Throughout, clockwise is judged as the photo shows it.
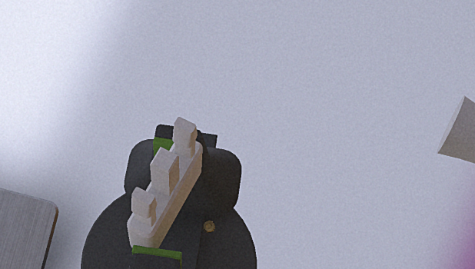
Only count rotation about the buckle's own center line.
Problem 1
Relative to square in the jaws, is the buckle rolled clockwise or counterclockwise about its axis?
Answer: Clockwise
